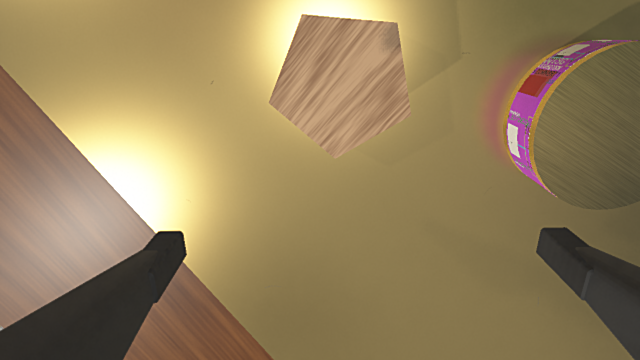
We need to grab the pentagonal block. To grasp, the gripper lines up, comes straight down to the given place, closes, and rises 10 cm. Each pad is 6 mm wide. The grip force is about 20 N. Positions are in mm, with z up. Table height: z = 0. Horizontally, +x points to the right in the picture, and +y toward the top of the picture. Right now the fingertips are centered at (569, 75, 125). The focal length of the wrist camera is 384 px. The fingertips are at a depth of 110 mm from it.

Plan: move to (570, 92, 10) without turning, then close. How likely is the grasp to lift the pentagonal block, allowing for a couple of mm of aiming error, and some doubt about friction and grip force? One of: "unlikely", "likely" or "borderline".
borderline
